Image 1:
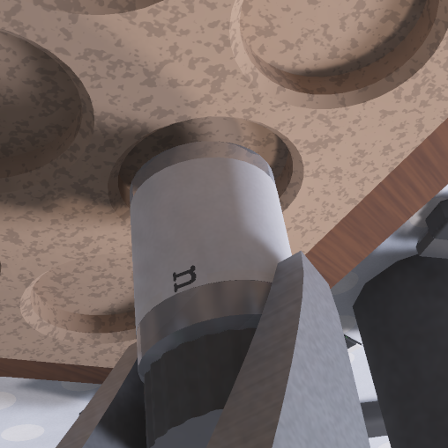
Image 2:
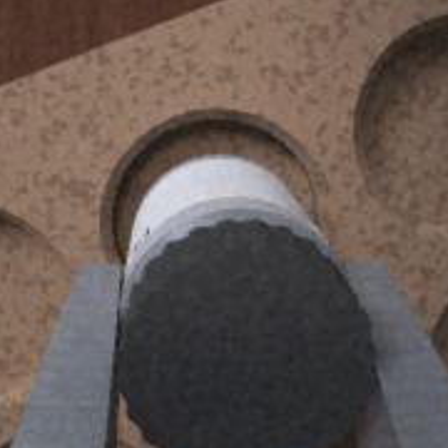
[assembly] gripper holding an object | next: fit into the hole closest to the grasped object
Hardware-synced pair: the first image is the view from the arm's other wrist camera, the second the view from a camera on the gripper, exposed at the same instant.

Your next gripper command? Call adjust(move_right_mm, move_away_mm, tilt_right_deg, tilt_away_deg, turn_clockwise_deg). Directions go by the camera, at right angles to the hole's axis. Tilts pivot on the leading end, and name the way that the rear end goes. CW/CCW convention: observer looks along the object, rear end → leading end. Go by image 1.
adjust(1.3, 1.4, 0, 0, 0)

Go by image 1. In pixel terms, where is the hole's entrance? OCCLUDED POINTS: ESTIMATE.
(209, 185)

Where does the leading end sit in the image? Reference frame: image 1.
(202, 183)

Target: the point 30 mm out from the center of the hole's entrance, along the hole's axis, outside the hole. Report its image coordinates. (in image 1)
(228, 310)

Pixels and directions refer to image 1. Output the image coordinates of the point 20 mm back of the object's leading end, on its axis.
(213, 262)

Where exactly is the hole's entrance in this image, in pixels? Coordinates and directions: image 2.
(216, 225)

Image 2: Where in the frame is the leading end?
(217, 235)

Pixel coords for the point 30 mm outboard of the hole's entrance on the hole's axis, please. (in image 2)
(229, 281)

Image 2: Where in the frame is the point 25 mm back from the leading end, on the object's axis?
(228, 283)

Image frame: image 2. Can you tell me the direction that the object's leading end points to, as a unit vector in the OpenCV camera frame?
[0.02, -0.10, 1.00]

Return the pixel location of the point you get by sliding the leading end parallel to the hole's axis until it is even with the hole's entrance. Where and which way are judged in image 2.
(217, 235)

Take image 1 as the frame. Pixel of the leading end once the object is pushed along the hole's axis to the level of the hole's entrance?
(202, 182)
